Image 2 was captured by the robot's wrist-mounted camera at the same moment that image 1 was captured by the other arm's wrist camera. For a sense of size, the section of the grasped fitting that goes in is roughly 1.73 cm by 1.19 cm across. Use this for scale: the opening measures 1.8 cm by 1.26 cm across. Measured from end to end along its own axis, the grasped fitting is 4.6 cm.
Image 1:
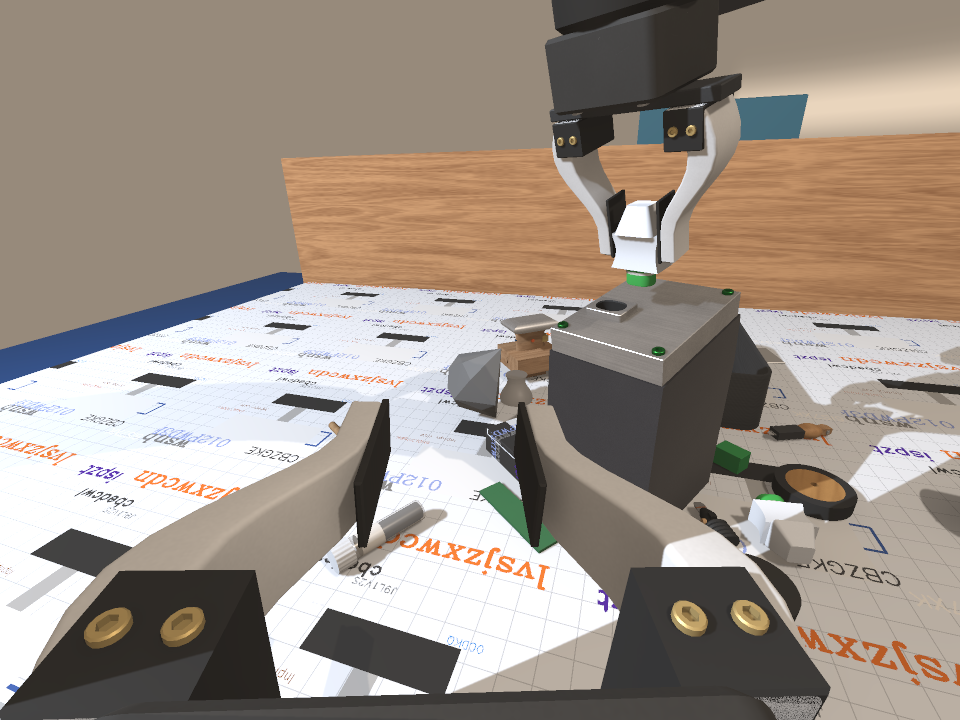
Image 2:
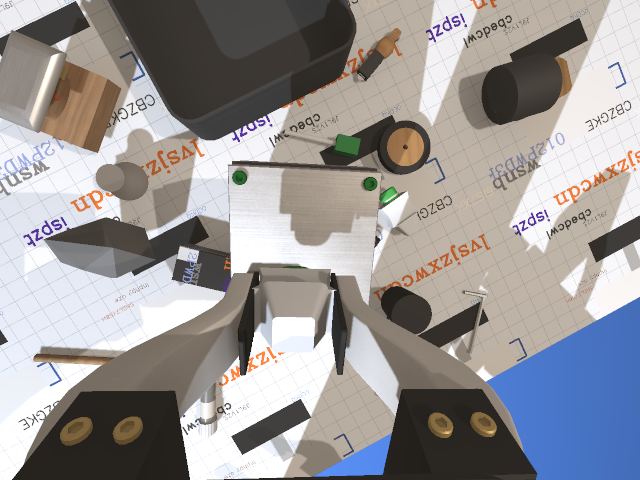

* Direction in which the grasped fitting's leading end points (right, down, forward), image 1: [0.15, 0.86, 0.49]
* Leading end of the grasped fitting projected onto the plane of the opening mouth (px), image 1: (640, 300)
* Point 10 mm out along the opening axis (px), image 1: (610, 290)
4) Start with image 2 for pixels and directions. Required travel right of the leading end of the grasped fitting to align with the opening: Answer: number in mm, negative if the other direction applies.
-10.5
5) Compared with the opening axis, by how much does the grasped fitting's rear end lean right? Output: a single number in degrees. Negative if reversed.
0
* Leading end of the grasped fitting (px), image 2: (295, 277)
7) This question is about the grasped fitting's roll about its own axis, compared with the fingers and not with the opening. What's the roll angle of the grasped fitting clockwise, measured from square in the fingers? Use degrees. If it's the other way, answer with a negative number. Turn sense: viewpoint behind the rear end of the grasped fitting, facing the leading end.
0
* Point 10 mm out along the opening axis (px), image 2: (268, 302)
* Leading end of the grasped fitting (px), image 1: (640, 282)
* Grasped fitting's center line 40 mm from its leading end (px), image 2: (293, 325)
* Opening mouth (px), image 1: (611, 305)
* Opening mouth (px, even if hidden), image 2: (270, 293)
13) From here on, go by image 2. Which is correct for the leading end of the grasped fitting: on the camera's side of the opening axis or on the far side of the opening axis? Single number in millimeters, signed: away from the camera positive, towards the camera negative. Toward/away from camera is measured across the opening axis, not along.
-14.4
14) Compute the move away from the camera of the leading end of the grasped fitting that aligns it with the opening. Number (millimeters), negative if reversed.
14.4
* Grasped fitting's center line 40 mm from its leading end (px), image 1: (642, 214)
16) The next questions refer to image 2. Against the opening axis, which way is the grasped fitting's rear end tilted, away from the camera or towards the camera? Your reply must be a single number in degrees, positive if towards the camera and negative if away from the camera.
0
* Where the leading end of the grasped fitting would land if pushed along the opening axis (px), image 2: (295, 268)
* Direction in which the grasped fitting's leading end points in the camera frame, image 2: [-0.07, -0.26, 0.96]
